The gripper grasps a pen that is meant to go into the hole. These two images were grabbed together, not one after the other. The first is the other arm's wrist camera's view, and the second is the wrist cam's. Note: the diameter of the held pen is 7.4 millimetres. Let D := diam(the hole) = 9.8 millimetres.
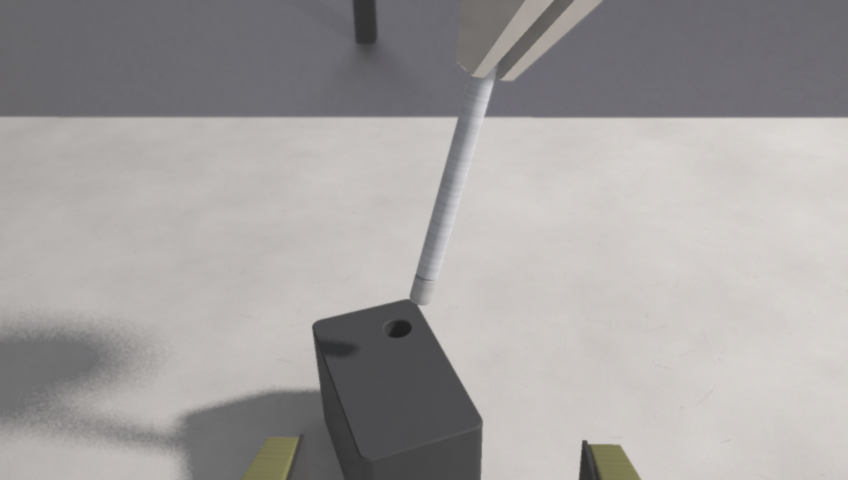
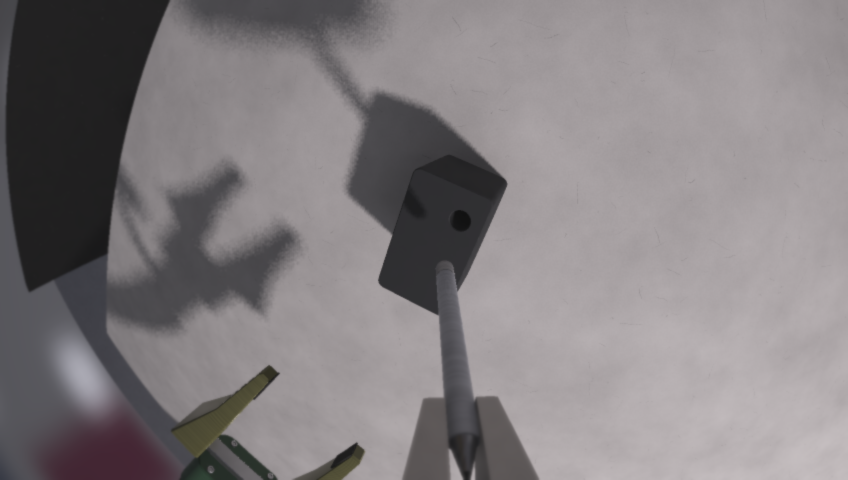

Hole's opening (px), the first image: [397, 328]
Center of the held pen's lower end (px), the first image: [419, 301]
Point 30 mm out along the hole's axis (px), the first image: [393, 259]
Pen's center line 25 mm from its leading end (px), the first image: [438, 232]
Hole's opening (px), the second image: [459, 220]
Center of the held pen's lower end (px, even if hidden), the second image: [444, 267]
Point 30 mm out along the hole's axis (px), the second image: [439, 243]
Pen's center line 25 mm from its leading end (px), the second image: [447, 297]
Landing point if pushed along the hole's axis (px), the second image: [457, 249]
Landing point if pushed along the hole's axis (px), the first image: [420, 349]
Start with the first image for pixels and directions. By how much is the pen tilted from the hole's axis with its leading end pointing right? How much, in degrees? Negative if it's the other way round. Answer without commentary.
-16
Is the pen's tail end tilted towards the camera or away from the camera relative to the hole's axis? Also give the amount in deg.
12° away
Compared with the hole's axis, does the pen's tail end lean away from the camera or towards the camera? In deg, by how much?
12° away
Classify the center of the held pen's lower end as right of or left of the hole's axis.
Right
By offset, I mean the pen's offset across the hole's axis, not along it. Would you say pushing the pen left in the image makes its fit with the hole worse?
No
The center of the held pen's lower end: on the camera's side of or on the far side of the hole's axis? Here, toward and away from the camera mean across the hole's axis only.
Camera's side
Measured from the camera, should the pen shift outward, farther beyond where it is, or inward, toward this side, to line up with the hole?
Outward
